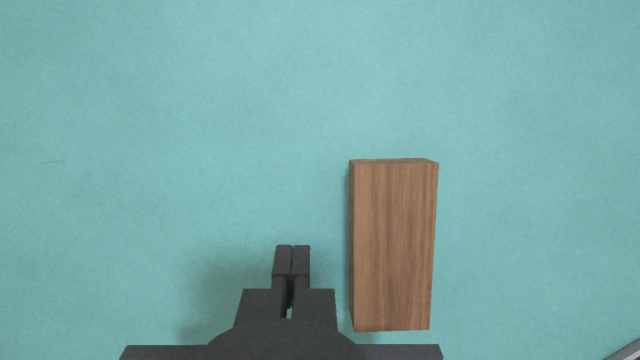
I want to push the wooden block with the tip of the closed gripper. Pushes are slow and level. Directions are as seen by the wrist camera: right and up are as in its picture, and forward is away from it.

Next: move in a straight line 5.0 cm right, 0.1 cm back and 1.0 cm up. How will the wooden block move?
It slides along with almost no turn.
